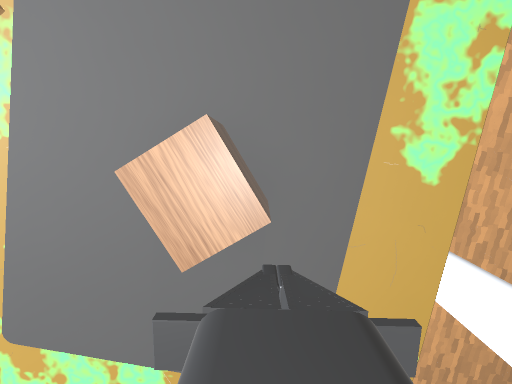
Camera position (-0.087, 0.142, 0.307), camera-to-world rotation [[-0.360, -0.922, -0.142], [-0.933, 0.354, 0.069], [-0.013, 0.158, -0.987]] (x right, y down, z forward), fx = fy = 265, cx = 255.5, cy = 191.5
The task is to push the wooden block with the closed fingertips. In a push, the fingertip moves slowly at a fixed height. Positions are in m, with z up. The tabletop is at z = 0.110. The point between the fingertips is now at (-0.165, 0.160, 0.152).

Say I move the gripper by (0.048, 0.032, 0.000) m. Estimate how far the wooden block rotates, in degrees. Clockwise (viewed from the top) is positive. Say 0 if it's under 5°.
32
